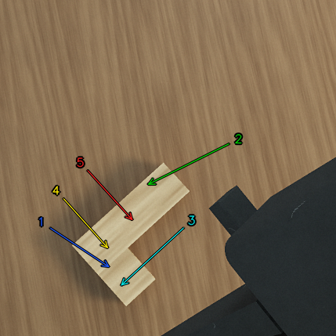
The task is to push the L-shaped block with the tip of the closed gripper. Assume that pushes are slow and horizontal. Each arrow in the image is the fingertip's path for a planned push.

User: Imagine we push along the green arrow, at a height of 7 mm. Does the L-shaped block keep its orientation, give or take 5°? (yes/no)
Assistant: no
